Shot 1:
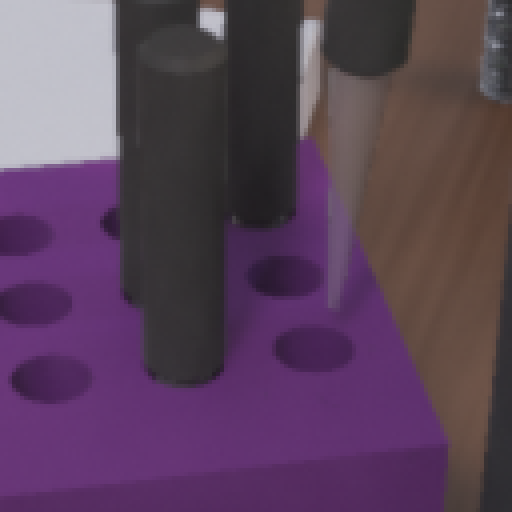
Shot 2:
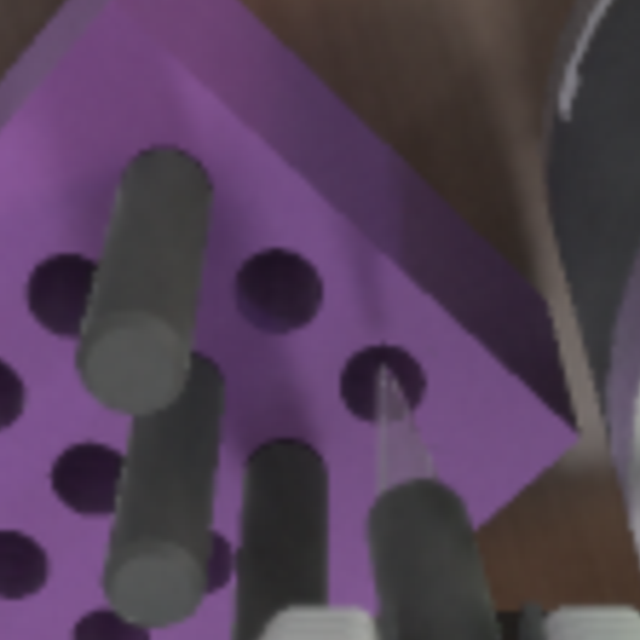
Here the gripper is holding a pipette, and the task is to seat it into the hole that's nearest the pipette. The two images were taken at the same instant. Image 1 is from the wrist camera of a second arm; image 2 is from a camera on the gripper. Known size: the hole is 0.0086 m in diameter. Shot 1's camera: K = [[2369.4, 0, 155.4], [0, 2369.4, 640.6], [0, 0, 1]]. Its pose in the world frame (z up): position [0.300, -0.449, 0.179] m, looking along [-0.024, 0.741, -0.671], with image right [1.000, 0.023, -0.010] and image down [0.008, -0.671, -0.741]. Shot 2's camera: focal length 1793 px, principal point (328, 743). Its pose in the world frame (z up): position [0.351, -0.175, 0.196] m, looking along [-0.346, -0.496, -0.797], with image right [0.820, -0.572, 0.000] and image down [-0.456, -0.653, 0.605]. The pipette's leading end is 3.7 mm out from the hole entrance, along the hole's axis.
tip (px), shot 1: (333, 306)
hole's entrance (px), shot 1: (313, 349)
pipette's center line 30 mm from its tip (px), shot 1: (364, 51)
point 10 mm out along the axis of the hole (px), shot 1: (317, 268)
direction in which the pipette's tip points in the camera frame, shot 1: [-0.05, 0.73, 0.69]
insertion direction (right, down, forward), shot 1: [0.01, 0.74, 0.67]
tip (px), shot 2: (385, 372)
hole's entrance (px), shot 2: (382, 384)
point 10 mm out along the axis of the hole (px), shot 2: (384, 432)
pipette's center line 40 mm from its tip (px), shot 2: (430, 588)
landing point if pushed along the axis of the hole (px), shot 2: (384, 355)
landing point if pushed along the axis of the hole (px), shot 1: (331, 335)
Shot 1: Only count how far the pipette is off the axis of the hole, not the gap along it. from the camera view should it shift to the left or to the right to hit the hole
to the left
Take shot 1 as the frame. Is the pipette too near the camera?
No
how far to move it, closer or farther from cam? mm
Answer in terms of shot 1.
closer, 3 mm
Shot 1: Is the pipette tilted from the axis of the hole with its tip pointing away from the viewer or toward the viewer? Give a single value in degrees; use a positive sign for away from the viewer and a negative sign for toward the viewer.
1.0
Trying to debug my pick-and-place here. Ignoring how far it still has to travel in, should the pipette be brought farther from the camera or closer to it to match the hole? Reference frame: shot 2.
Farther
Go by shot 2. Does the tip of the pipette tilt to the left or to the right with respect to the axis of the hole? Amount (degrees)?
left, 3.7 degrees
